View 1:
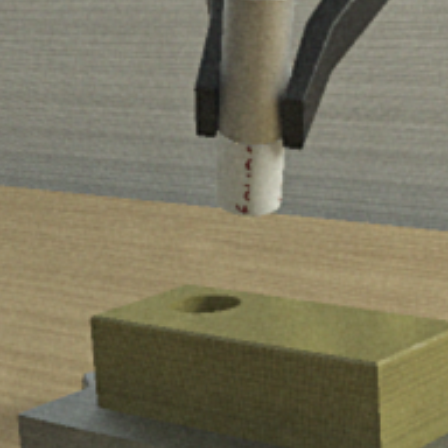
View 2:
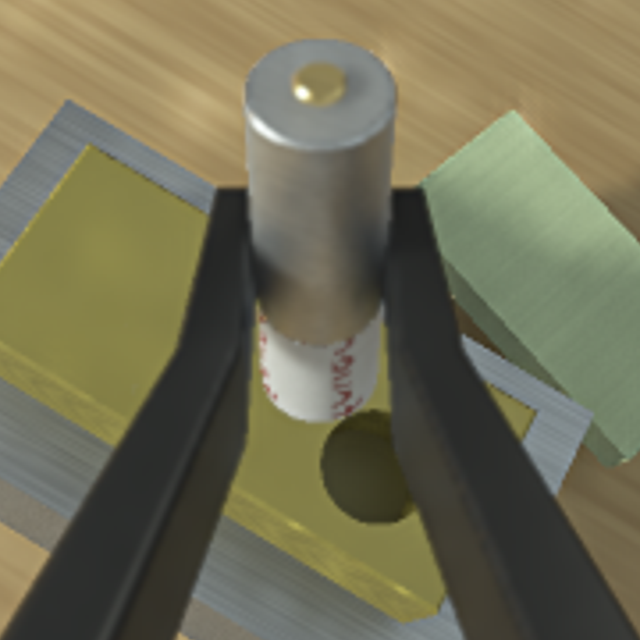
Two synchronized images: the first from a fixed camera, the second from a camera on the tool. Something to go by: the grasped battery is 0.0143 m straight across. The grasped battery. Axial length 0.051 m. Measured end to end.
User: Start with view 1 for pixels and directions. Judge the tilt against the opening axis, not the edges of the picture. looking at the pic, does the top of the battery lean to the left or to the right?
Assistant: right
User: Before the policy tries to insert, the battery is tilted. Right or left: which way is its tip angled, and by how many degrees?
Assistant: Left, 6 degrees
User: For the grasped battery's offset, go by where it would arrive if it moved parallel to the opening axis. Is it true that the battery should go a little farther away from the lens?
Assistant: Yes
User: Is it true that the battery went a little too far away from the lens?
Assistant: No
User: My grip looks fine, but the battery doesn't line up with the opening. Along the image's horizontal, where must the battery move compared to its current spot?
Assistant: To the left of it.
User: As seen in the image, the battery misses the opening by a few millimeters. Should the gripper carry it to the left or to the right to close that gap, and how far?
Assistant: To the left, 11 mm
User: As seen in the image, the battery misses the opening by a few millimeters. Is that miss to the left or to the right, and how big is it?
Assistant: To the right, 11 mm
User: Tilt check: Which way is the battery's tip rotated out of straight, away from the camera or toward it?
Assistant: The tip is rotated 19° away from the camera.
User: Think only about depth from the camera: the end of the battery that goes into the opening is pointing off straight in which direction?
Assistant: Away from the camera
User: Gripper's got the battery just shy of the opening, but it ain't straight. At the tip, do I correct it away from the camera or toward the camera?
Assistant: Toward
